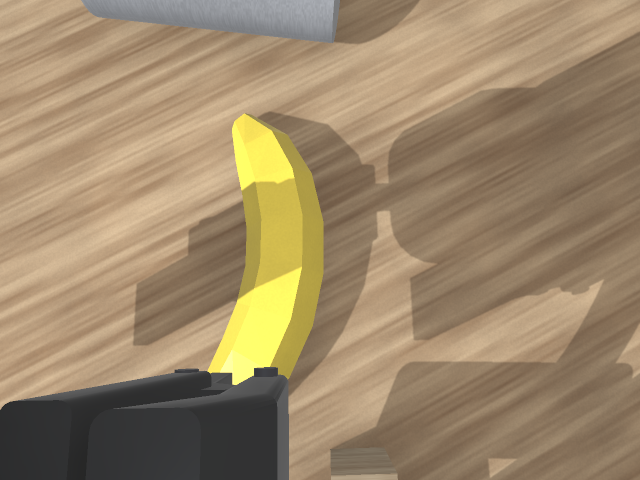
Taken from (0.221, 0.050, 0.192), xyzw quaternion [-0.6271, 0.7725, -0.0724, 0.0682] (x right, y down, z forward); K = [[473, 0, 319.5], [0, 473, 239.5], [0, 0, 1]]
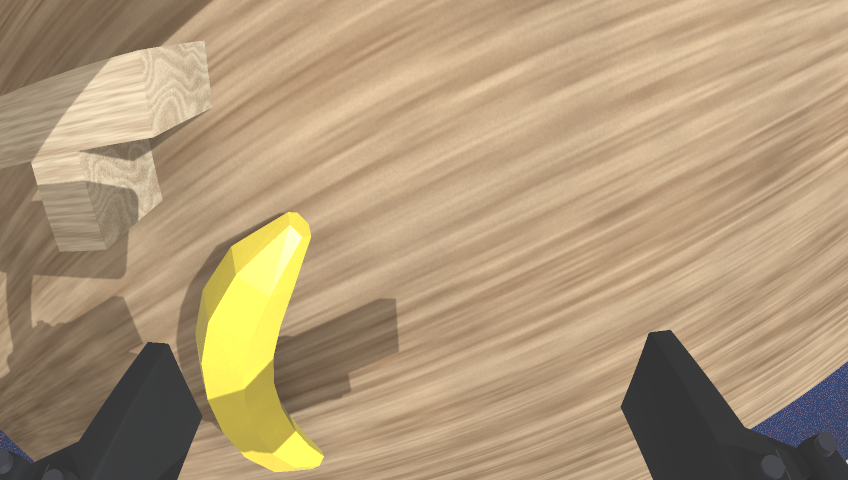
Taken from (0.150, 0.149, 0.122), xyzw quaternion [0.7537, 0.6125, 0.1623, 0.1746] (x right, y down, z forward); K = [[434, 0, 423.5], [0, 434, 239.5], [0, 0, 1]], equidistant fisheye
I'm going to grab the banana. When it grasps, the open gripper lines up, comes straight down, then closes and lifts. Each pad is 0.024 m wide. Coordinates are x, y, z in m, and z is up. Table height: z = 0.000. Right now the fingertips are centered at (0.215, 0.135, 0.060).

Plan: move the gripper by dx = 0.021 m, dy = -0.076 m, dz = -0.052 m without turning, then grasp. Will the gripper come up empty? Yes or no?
No
